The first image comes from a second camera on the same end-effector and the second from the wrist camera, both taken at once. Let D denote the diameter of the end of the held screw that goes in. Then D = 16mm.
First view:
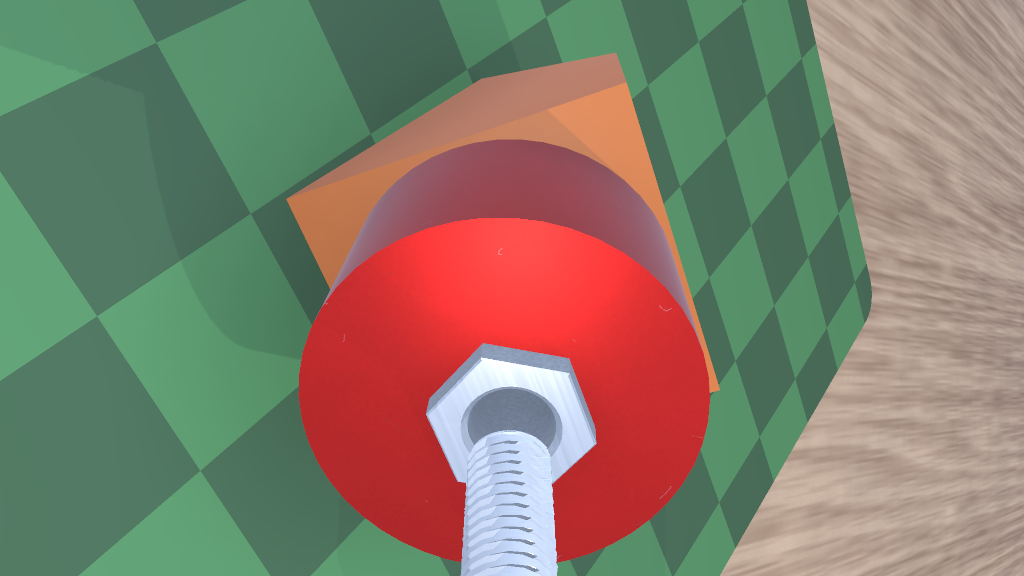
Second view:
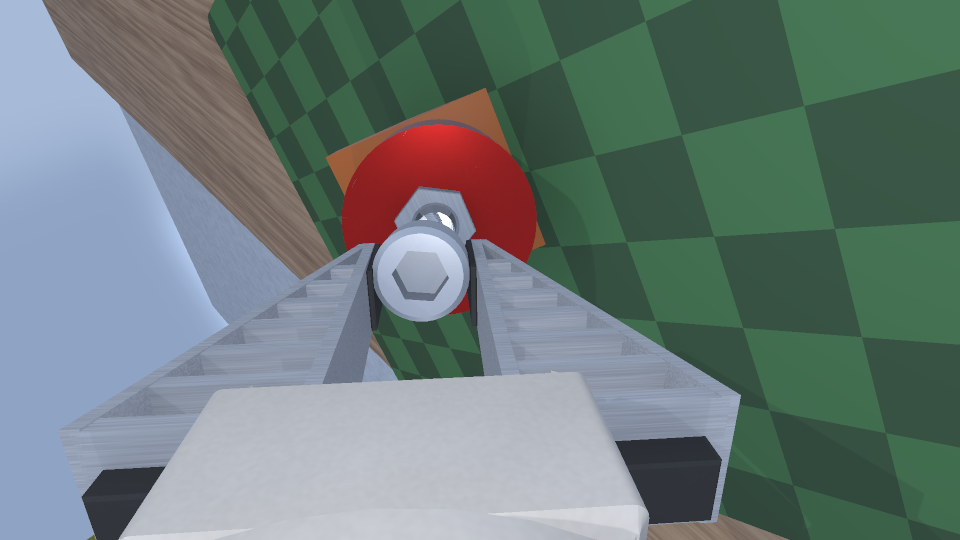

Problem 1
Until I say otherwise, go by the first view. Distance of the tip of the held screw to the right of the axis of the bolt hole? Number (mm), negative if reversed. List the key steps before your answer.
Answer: Tip at (509, 460), bolt hole at (511, 430)
Gap along the axis ≈ 9.6 mm
Pushed straight in, it lands at (511, 431)
Its miss has a component of 0.1 px to the left
Scale that way ≈ 5.1 px/mm
Offset = 0.1 / 5.1 = 0.0 mm
Answer: 0.0
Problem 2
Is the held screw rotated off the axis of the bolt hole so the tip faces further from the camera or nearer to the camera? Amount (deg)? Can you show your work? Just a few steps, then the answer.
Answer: If it were straight, the held screw would be seen about 36° from end-on
It's seen about 42° from end-on
Its tail end leans 42 - 36 = 6° further from the camera, so its tip points nearer to the camera
Answer: nearer, 6°
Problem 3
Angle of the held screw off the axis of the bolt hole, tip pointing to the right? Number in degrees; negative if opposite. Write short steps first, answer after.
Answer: Tip at (509, 460)
20 mm back along its center line: (509, 542)
If it were straight, that would be at (504, 532)
The difference has a component of 5.1 px to the right
At about 5.99 px/mm, that's 5.1 / 5.99 = 0.9 mm
Its tail end leans asin(0.9 / 20) = 3° that way, so its tip points to the left
Answer: -3
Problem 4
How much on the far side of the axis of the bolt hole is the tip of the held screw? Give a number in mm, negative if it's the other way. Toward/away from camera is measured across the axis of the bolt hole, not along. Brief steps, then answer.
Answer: The first view: tip at (509, 460), bolt hole at (511, 430)
The second view: tip at (435, 231), bolt hole at (435, 226)
Let g be the gap along the axis, d the offset away from the first view's camera, and s the offset to the right in the first view
s ≈ 0.0 mm
In the first view it looks 5.6 mm out along the axis: 0.57 g + 0.82 d = 5.6
In the second view it looks 2.0 mm out along the axis: 0.23 g - 0.97 d + 0.02 s = 2.0
Solving: g = 9.5 mm, d = 0.2 mm
Answer: 0.2
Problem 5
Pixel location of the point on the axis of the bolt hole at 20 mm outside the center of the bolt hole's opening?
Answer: (507, 495)
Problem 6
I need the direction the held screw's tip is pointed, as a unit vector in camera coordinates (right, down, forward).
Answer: [0.00, -0.52, 0.85]
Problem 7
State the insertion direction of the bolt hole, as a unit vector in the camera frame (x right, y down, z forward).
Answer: [0.04, -0.43, 0.90]
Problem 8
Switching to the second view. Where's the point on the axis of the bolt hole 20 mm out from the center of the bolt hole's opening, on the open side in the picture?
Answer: (435, 238)
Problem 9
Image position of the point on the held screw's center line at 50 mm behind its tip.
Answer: (428, 253)
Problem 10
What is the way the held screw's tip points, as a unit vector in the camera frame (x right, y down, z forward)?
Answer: [-0.02, -0.20, 0.98]
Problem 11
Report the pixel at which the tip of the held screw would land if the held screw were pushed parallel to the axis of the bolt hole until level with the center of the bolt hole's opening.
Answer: (435, 226)
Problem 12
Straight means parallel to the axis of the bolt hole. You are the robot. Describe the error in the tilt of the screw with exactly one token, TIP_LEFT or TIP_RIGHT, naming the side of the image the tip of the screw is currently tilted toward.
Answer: TIP_RIGHT
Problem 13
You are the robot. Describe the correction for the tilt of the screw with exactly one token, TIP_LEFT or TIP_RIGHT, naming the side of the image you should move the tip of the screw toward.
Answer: TIP_LEFT
